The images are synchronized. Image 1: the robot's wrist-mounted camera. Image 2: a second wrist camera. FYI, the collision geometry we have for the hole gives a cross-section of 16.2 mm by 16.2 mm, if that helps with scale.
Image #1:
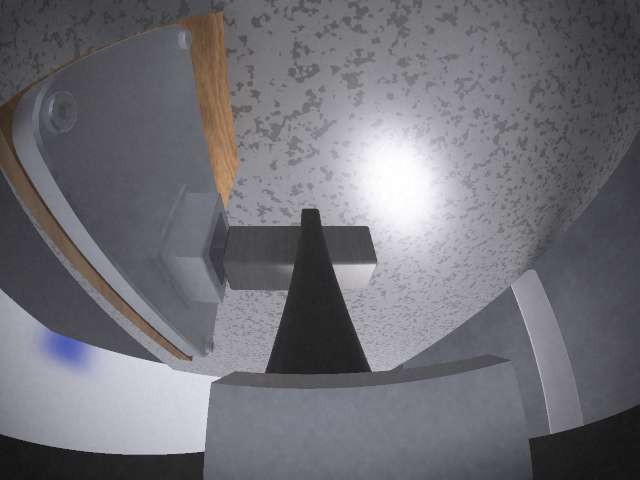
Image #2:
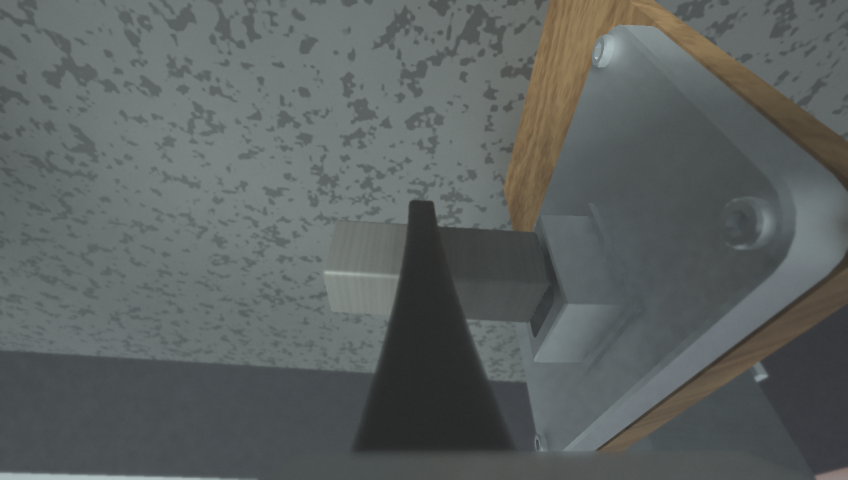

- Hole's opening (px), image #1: [221, 249]
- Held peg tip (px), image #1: [229, 258]
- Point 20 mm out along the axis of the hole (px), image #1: [290, 250]
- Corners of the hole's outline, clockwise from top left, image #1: [220, 209], [231, 244], [222, 287], [208, 254]
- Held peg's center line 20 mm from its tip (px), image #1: [296, 258]
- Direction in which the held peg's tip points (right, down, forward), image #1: [-1.00, 0.00, -0.08]
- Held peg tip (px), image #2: [533, 277]
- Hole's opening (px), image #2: [535, 289]
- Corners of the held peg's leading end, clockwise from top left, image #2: [536, 233], [548, 285], [529, 321], [521, 271]
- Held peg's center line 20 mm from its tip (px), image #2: [438, 272]
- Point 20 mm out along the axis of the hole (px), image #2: [444, 287]
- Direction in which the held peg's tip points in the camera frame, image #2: [1.00, 0.06, 0.02]
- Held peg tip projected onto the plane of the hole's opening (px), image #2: [541, 277]
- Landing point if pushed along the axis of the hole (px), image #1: [224, 258]
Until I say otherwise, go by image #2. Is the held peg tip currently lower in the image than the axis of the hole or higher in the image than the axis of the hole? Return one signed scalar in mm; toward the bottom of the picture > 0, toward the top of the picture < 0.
-2
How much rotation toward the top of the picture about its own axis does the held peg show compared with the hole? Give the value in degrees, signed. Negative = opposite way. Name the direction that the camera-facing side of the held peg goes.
-1
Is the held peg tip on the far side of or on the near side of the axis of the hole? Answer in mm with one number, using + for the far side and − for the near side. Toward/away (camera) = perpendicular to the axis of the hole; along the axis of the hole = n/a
-3
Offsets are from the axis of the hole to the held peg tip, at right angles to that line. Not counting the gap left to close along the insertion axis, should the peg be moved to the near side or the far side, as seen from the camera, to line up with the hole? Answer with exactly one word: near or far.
far
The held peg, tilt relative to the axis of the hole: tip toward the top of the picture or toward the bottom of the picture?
Down
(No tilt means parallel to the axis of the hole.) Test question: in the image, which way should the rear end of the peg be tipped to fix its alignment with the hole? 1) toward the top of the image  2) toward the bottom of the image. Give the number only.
2
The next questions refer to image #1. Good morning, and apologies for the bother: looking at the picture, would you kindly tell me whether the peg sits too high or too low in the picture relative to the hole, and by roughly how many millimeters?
Too low, by 3 mm
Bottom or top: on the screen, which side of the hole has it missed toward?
bottom
